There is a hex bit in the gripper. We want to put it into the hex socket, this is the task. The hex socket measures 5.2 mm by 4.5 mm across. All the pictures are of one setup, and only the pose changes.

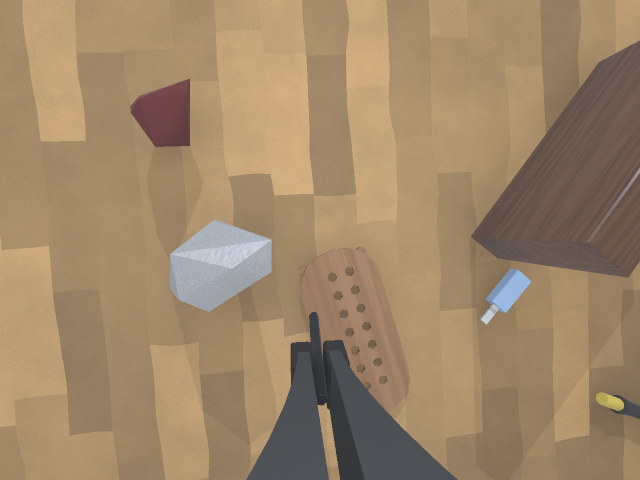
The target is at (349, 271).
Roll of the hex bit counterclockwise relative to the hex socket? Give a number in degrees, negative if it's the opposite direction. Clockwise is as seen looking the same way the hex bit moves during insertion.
2

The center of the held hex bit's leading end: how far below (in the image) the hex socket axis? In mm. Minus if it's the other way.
21.6

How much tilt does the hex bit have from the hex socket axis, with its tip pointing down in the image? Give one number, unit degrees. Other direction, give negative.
-13

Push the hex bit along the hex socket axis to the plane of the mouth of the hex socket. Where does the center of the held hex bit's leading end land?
(313, 313)

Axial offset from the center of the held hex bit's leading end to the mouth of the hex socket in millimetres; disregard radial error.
Unclear when looking along the axis: roughly 0 to 10 mm. A side view would help.

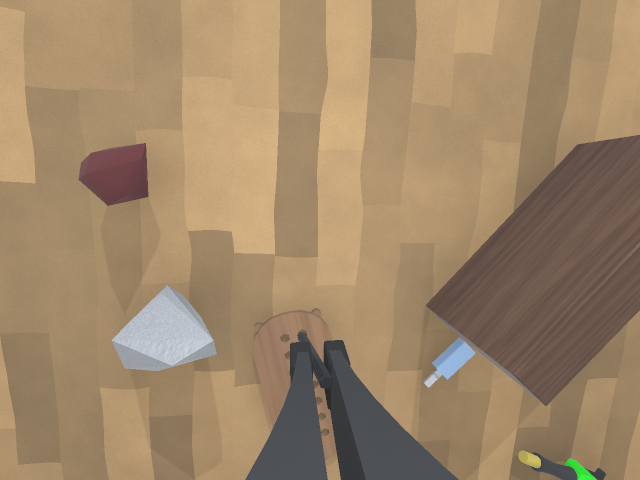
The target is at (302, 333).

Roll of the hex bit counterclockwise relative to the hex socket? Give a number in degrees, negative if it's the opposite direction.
-2

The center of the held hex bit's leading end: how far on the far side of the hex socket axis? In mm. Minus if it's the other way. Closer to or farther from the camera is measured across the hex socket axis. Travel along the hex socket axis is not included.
-2.1

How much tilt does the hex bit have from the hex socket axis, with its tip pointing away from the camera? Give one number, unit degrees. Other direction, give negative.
10

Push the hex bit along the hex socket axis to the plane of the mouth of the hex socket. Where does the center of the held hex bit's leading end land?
(300, 330)

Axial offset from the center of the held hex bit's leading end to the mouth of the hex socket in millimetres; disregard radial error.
7.1 mm
